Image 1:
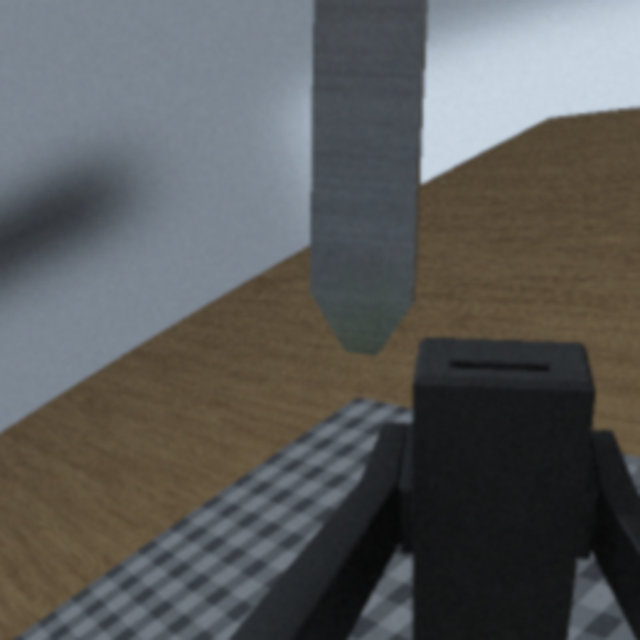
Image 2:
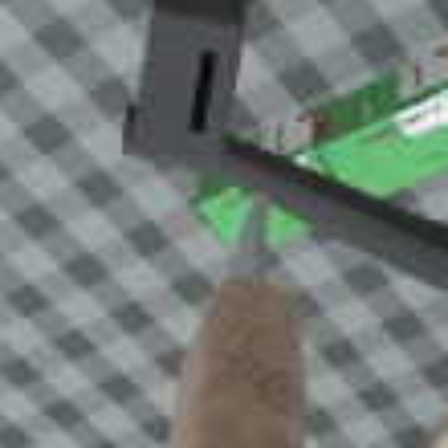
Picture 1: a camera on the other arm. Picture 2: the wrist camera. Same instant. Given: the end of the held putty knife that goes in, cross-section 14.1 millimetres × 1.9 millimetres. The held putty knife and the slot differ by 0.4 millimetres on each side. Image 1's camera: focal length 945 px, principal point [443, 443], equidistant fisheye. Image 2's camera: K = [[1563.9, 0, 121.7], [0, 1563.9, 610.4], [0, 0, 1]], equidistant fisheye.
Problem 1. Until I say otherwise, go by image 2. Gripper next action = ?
Swing the held putty knife's tail end 2° right, pivoting on its tip. Turn it 11° counterclockwise, as seen from its tail end. Move the held putty knife 7.4 mm left and 21.0 mm closer to the camera. Then guide it straight in.
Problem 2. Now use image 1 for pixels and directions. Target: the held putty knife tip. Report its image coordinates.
[362, 352]
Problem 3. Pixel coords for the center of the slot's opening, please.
[500, 365]
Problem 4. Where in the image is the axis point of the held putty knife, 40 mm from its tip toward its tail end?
[368, 53]
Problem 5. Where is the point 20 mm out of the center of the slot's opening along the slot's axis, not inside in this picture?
[506, 236]
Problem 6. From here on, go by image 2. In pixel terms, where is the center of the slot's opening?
[203, 92]
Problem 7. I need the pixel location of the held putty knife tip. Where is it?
[249, 215]
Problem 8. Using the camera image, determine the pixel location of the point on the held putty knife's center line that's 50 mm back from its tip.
[242, 320]
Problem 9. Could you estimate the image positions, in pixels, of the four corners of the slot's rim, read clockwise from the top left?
[202, 50], [218, 53], [204, 133], [189, 131]
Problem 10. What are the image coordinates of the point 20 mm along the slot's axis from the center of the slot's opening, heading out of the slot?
[202, 124]
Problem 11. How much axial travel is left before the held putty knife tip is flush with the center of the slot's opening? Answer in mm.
6.3 mm
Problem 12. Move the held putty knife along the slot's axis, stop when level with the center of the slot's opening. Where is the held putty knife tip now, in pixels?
[248, 204]
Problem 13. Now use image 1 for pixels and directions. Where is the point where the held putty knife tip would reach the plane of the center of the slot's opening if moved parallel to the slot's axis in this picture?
[362, 394]
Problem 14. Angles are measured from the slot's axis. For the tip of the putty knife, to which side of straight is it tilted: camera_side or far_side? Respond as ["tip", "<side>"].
["tip", "camera_side"]
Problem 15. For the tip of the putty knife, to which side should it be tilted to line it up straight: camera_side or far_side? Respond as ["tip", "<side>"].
["tip", "far_side"]
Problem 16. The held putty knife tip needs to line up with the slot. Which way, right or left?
Right
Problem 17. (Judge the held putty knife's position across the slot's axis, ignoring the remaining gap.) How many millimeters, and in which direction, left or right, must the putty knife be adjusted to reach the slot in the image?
19.6 mm, right
